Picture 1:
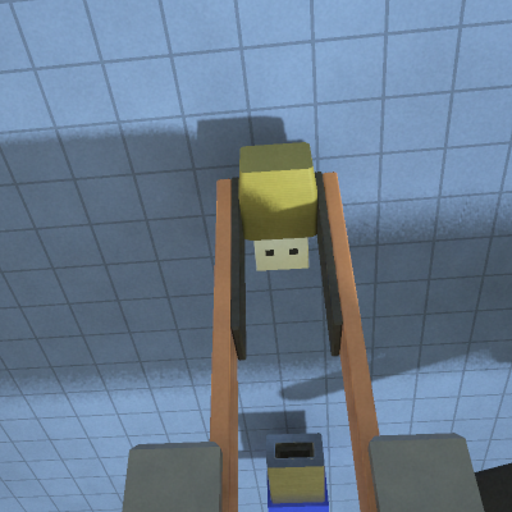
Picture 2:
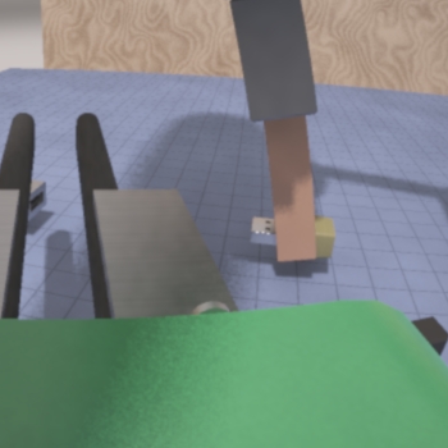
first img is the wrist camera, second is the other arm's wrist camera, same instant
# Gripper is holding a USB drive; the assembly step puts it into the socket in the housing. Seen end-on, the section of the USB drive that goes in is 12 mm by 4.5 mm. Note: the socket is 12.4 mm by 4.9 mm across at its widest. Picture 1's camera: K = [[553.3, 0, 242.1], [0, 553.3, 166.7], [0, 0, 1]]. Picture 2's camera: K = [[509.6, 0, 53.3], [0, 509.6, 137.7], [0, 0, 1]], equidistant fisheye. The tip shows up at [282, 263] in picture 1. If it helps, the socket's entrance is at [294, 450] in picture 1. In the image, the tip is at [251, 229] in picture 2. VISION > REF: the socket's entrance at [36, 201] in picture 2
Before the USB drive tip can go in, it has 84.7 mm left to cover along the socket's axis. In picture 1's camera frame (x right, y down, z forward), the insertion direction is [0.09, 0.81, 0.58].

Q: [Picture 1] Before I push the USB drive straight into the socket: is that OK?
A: Yes. It's lined up and straight, so push it straight in.
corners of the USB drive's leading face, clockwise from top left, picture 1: [256, 257], [307, 254], [309, 268], [256, 271]
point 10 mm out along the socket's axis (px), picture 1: [293, 433]
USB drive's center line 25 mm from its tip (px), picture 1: [276, 176]
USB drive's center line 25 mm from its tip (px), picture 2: [319, 236]
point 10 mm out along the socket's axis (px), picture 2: [59, 204]
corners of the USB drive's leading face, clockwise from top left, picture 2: [253, 216], [251, 231], [249, 242], [251, 227]
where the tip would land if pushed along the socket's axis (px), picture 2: [36, 200]
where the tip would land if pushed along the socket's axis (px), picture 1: [294, 450]
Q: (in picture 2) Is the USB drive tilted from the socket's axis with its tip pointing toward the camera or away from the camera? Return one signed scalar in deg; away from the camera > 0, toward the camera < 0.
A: 0
